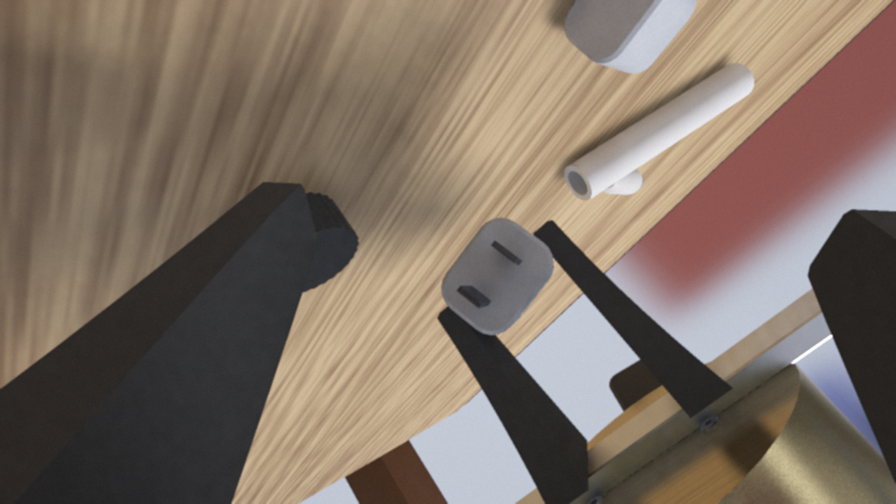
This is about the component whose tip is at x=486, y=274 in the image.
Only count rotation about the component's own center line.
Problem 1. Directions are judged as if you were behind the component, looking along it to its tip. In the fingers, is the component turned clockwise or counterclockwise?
Clockwise

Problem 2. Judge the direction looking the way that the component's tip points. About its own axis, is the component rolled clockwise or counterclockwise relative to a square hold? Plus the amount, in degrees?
13° clockwise

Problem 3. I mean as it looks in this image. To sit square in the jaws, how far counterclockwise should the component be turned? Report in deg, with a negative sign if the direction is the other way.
-13
